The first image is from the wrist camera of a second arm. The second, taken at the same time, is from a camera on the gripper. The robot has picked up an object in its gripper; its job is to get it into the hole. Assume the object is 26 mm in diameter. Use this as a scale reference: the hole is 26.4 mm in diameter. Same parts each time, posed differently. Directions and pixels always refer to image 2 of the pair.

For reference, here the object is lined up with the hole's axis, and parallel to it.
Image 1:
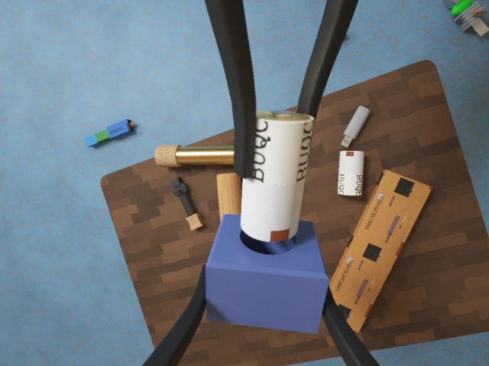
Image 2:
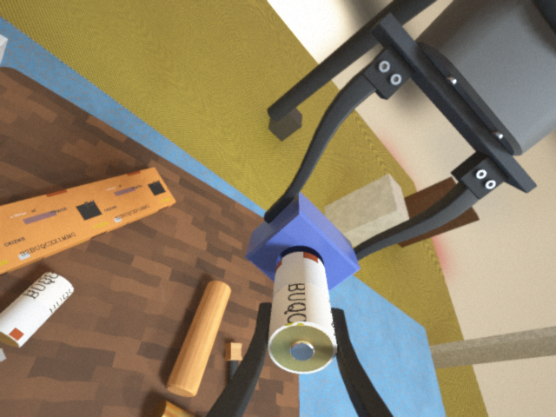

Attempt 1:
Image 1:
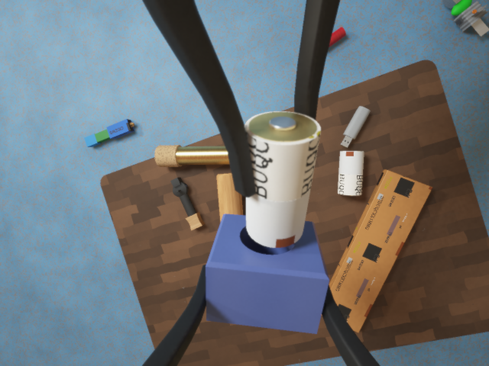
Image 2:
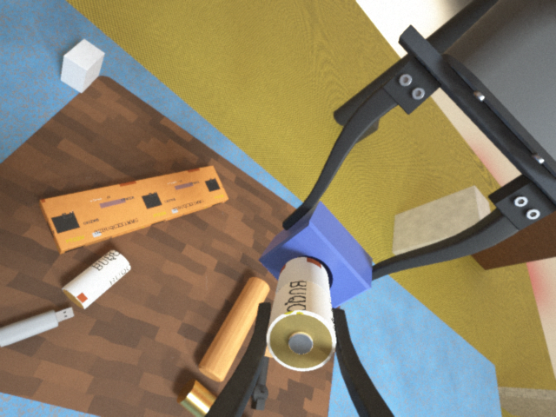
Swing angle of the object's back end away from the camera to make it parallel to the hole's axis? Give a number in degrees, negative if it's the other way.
11
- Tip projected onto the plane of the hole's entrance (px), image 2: (305, 273)

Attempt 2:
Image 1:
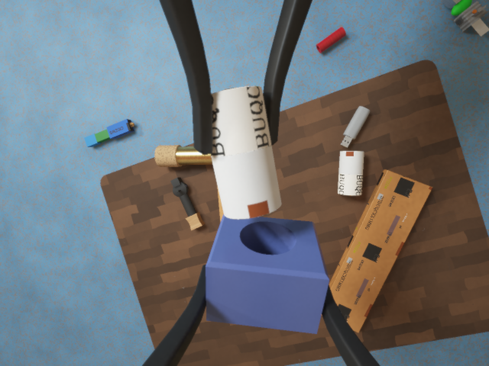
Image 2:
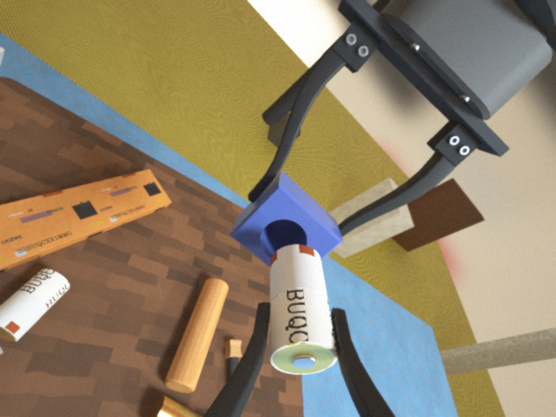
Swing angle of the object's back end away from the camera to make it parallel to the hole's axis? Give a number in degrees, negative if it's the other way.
-18
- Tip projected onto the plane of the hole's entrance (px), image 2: (295, 248)

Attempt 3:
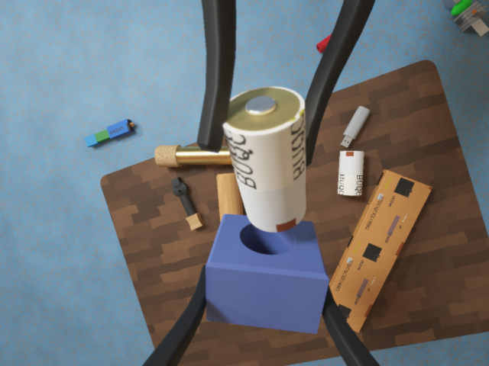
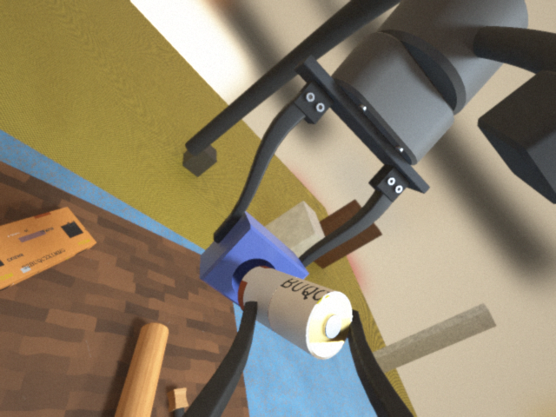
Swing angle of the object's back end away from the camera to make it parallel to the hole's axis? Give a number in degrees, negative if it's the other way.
4
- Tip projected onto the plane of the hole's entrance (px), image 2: (254, 275)

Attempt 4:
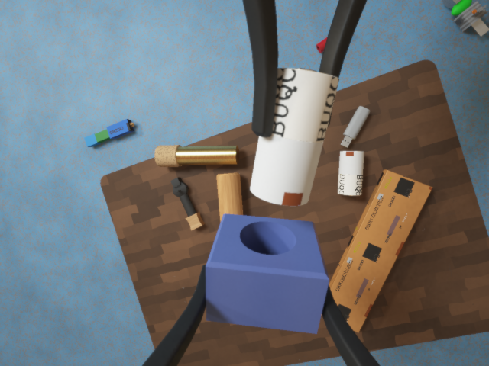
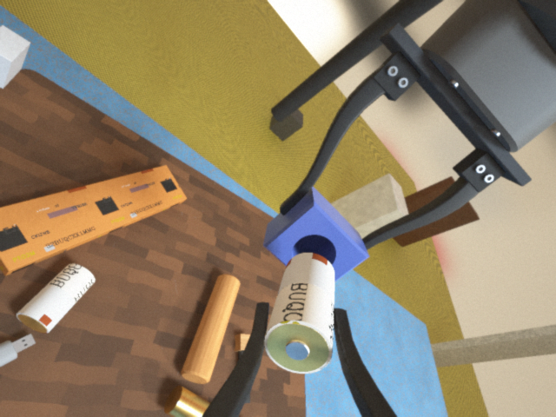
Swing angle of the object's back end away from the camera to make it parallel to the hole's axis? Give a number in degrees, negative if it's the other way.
1
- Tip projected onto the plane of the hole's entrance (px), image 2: (308, 252)
